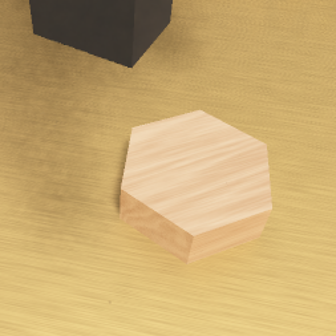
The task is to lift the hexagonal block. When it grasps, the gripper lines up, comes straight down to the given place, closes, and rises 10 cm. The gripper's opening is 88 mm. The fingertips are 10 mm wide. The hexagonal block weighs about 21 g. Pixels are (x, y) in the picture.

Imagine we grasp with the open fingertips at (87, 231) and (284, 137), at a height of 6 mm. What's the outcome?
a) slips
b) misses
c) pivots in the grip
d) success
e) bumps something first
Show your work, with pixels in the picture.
Way in: clear.
The fingers overlap it by 11 mm from their tips.
Width at the pads: 54 mm
Once gripped, the pads press on it about 10° from head-on.
Weight: about 21 g
Center of mass: (194, 181), 2 mm horizontally from the middle of where it's gripped
The pads can hold that.
Answer: d
